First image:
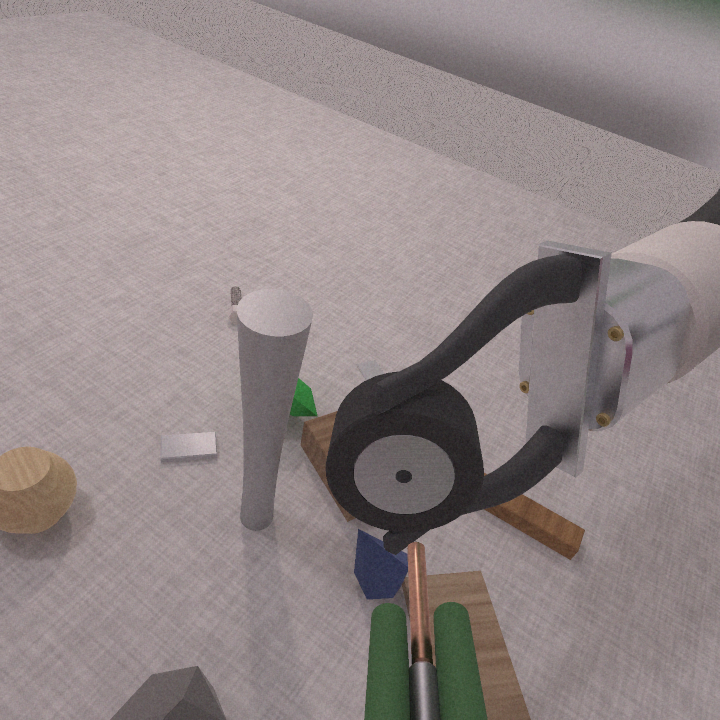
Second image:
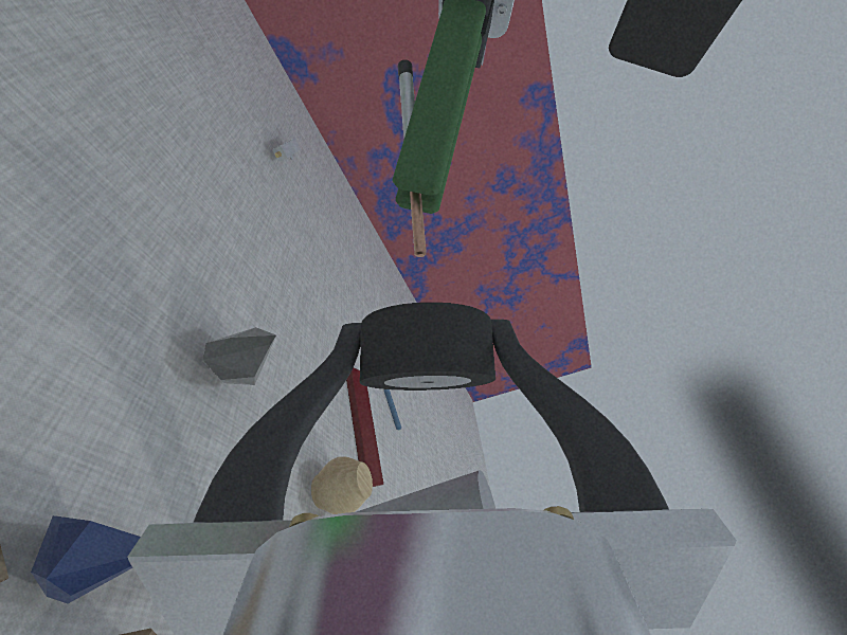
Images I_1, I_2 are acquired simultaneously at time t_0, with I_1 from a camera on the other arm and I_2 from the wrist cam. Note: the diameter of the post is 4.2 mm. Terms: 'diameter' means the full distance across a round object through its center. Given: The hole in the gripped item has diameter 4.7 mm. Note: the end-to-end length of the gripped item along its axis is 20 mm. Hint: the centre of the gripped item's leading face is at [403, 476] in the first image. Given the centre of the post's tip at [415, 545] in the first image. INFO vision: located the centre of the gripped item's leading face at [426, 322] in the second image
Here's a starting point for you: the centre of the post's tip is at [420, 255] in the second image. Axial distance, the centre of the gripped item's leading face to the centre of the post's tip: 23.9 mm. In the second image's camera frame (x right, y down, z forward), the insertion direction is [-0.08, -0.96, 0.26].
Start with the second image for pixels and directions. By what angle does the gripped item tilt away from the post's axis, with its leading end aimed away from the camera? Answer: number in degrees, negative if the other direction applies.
2.1
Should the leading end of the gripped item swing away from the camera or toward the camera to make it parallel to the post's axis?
Toward
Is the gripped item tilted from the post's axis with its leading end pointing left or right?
Right
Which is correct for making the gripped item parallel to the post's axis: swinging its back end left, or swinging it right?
Right
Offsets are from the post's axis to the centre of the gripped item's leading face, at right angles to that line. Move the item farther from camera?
No
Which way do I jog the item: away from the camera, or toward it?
toward
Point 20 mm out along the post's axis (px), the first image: [412, 486]
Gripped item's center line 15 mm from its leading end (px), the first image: [404, 443]
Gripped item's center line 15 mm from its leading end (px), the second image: [427, 365]
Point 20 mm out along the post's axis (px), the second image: [425, 309]
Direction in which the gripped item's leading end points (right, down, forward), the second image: [-0.03, -0.96, 0.29]
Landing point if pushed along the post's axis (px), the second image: [420, 258]
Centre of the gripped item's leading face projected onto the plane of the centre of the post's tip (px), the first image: [406, 545]
